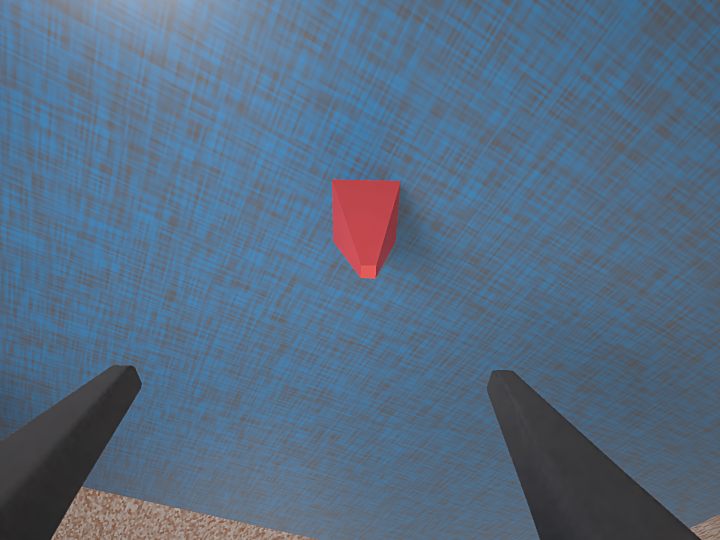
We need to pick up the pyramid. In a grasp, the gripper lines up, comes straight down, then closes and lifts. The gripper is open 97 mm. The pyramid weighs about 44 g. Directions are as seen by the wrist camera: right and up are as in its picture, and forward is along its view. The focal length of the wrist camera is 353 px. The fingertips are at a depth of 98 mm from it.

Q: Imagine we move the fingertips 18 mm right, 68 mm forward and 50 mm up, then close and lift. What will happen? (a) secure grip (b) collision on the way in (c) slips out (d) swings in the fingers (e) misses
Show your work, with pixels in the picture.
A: Open fingertips: [267, 225] and [473, 229]
Their height above the table: 57 mm
Way in: clear.
Between the pads: nothing. They close 4 mm to the side of it.
Answer: e
